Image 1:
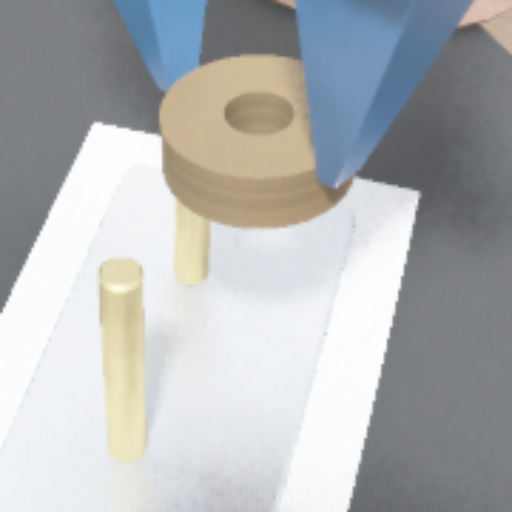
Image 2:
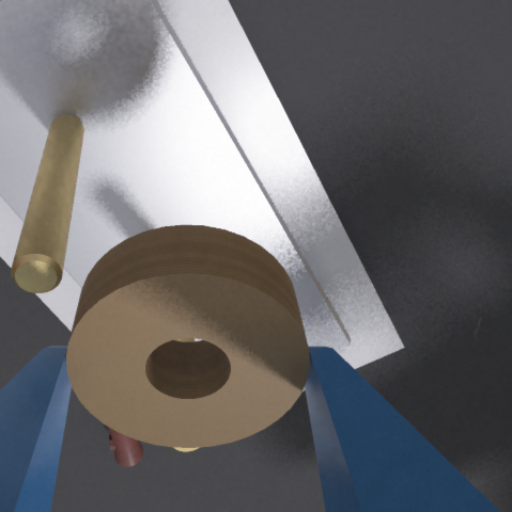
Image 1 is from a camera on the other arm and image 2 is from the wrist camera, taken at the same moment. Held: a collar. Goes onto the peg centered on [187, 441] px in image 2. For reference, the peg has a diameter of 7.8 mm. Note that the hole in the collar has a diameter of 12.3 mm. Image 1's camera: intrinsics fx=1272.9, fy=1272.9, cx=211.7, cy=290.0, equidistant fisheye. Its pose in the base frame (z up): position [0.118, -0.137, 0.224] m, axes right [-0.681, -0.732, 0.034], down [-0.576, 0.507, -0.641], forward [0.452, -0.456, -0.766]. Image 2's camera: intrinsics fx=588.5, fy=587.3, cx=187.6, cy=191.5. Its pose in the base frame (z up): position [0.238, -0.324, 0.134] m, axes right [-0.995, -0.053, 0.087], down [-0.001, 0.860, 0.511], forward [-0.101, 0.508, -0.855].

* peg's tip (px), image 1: [120, 271]
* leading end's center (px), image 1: [258, 164]
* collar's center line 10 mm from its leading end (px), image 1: [259, 121]
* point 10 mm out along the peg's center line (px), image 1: [119, 230]
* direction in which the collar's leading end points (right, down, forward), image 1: [0.02, 0.69, 0.72]
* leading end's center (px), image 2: [188, 313]
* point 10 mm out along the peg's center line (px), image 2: [192, 490]
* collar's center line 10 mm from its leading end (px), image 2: [188, 360]
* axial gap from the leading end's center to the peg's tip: 2 mm
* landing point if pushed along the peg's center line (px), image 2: [187, 307]
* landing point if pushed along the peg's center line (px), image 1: [258, 170]
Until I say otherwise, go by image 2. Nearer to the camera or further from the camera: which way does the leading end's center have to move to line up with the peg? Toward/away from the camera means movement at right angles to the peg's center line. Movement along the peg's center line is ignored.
further
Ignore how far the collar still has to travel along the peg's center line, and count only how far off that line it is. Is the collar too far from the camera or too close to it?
Too close to the camera, by 34 mm.
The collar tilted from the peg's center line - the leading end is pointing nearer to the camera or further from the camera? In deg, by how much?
further, 1°
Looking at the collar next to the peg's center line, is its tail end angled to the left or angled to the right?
left
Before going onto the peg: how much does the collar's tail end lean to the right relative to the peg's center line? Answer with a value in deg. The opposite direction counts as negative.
-5
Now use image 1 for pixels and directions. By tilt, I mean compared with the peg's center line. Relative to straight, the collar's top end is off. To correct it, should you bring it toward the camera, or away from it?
toward
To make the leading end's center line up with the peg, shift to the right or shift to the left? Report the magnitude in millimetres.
left, 23 mm
